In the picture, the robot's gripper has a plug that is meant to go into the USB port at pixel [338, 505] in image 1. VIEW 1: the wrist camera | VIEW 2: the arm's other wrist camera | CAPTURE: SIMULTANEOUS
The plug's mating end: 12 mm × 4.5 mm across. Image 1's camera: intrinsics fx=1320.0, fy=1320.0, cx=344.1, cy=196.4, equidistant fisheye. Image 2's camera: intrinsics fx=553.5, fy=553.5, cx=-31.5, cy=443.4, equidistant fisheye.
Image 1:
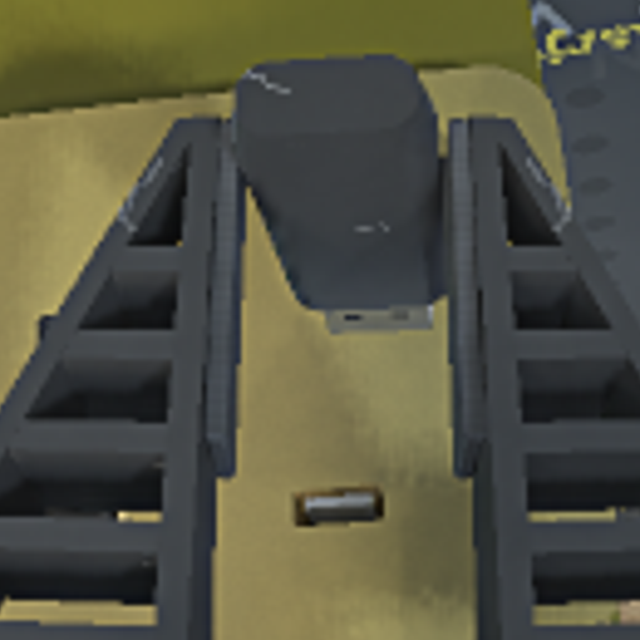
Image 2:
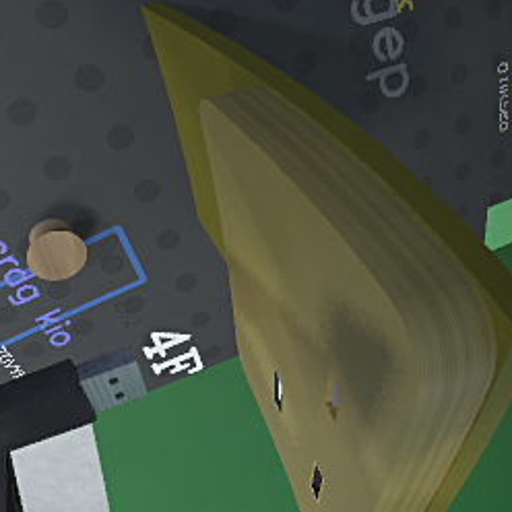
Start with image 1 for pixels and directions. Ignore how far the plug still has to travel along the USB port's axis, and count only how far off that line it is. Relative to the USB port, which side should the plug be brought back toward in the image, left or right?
Left
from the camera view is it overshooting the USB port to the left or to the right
to the right
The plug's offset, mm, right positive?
11.4 mm
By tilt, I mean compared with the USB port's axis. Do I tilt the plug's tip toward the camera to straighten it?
Yes.
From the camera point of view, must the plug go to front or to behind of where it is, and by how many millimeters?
To front, 11.3 mm
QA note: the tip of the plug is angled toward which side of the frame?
Right
